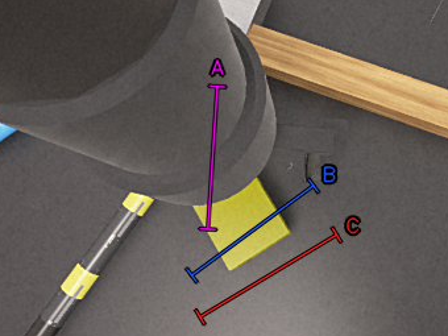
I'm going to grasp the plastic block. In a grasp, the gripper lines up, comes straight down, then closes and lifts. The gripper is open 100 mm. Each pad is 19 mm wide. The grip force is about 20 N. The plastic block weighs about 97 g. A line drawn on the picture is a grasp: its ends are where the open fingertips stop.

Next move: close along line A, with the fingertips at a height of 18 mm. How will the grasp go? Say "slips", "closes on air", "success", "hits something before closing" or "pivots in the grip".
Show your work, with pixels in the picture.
Open fingertips: [207, 229] and [217, 86]
Way in: a finger hits the plastic block at [215, 230].
Answer: hits something before closing
